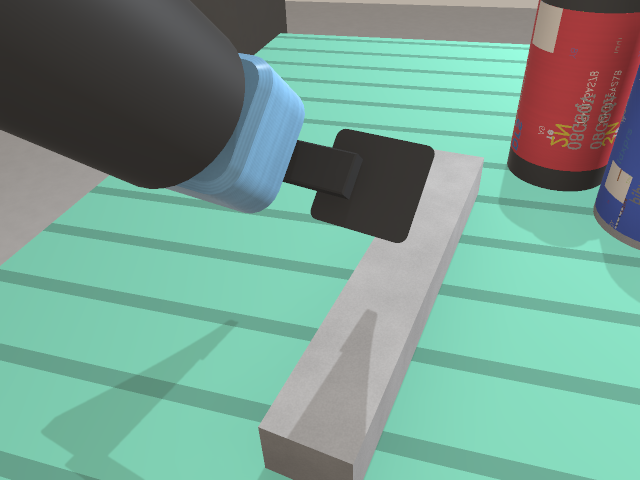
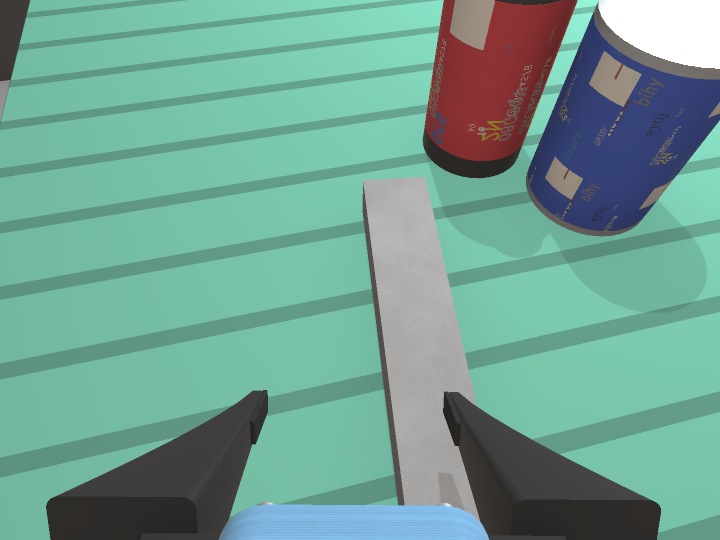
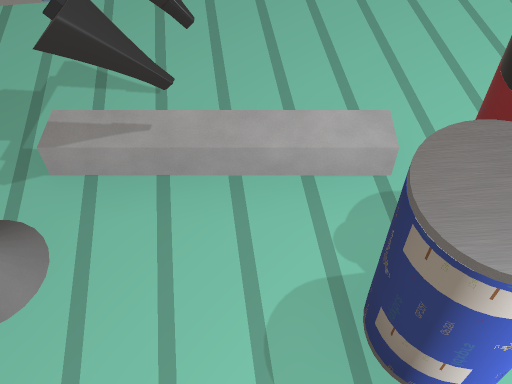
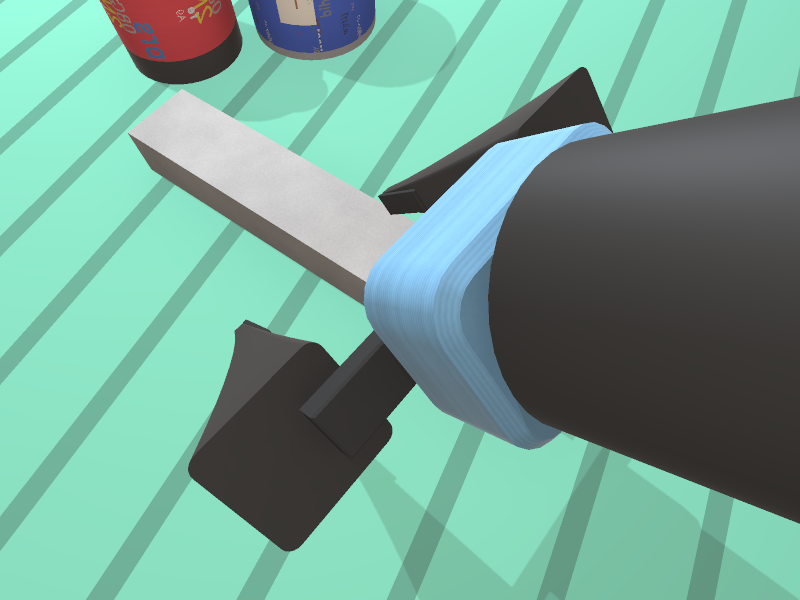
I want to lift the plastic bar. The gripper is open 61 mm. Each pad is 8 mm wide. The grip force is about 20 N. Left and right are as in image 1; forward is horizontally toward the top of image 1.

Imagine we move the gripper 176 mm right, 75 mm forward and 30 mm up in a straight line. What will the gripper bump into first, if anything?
The can
